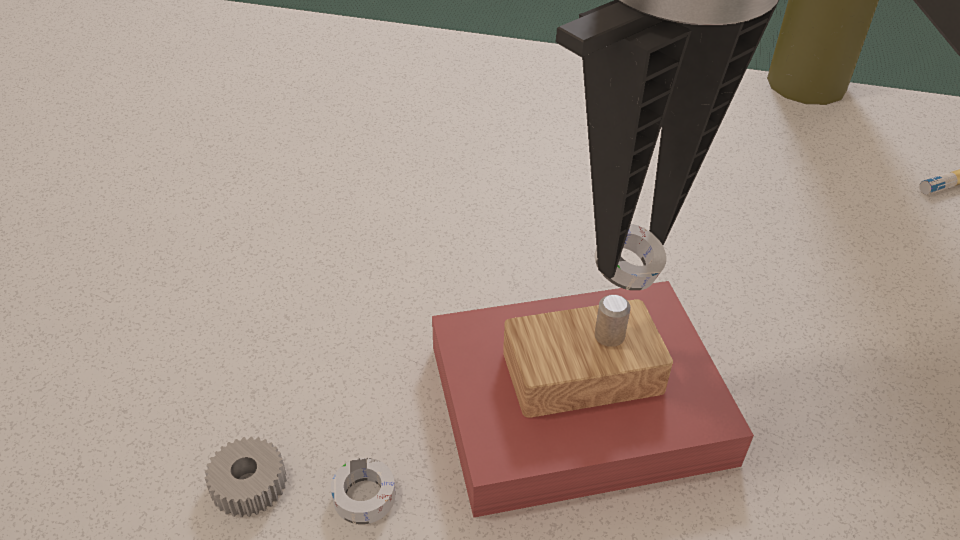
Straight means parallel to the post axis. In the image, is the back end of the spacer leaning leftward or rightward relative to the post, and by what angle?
Rightward, 16.3°
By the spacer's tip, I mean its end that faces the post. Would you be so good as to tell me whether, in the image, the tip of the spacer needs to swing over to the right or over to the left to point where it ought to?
It needs to swing 16.3° over to the right.
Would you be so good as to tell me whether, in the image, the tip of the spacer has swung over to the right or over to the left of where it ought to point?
It has swung 16.3° over to the left.
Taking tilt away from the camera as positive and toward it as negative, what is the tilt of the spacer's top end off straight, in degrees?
-5.9°
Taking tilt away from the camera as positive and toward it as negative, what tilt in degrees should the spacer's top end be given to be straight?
+5.9°
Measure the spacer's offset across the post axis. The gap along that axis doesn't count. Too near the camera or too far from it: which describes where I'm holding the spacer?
Too near the camera.
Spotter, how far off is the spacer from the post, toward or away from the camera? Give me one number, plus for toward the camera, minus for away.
+1.4 mm
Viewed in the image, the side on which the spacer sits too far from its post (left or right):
Right
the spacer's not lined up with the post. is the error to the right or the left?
to the right
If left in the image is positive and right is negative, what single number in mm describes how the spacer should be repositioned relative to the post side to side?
+1.4 mm
